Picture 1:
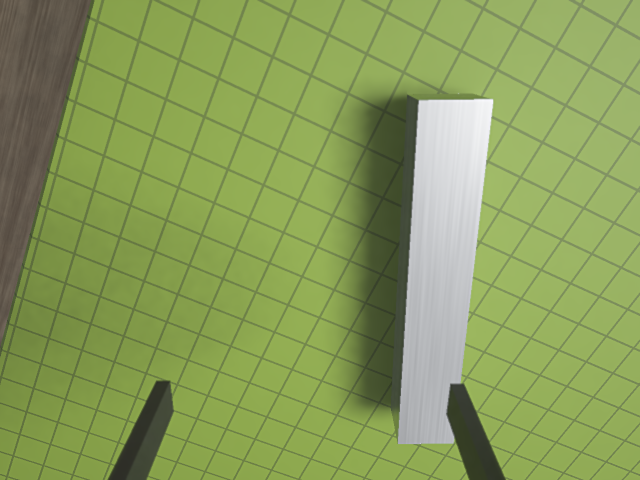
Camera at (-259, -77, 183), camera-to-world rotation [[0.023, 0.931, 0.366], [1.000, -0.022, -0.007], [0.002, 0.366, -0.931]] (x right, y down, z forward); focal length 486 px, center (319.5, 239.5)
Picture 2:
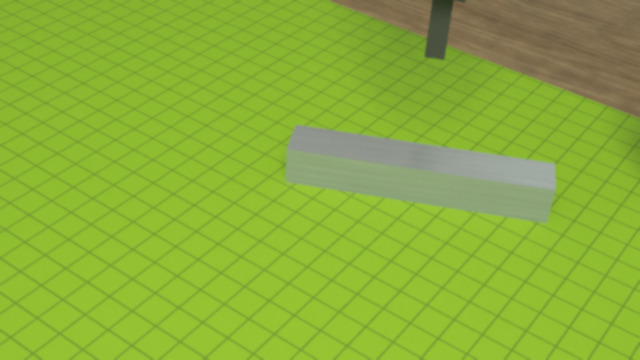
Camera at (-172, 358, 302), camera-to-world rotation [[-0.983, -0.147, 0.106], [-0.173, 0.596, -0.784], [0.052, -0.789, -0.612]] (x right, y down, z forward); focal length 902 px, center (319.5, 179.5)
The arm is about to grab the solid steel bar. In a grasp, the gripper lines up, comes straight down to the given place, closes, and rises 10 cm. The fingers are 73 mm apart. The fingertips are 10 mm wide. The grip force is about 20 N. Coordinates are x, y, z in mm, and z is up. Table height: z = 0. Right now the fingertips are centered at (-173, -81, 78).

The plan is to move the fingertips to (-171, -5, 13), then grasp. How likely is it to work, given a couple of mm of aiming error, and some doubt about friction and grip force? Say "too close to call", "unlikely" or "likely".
unlikely
